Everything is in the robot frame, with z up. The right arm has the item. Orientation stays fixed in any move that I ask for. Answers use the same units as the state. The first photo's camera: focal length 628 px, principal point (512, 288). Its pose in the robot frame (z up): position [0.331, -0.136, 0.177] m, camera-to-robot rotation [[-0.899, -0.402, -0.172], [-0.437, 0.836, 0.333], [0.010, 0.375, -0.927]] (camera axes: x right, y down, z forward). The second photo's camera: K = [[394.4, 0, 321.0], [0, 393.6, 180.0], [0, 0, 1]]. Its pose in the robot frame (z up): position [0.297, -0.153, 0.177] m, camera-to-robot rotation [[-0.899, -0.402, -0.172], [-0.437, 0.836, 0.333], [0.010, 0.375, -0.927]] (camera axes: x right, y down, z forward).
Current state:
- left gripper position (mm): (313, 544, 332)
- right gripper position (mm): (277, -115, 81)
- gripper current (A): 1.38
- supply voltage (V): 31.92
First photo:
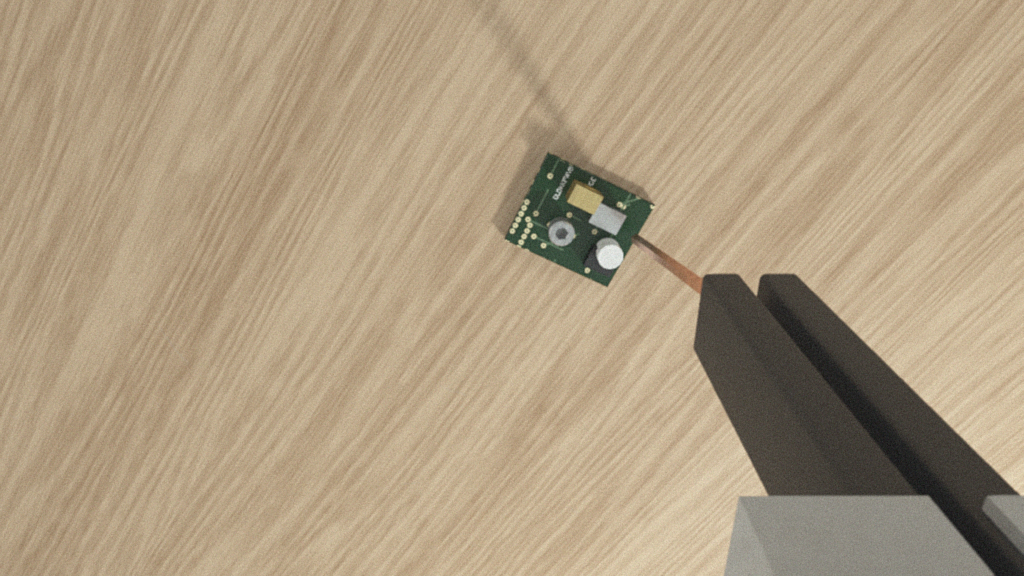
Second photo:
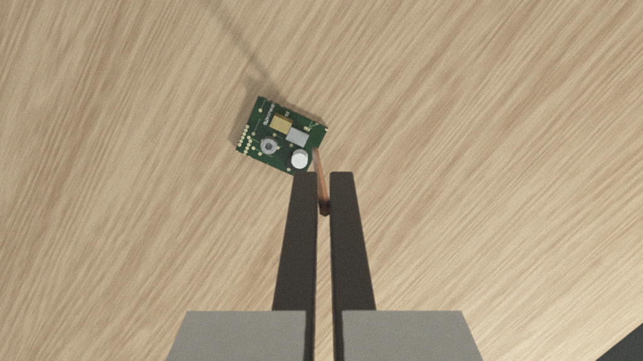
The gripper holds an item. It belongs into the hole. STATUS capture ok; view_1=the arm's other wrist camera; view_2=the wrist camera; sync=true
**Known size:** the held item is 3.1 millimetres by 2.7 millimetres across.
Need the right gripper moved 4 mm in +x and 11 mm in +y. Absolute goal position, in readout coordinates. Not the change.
(281, -104, 81)
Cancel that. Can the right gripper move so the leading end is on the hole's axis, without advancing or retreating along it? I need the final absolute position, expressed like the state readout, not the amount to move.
(296, -107, 81)
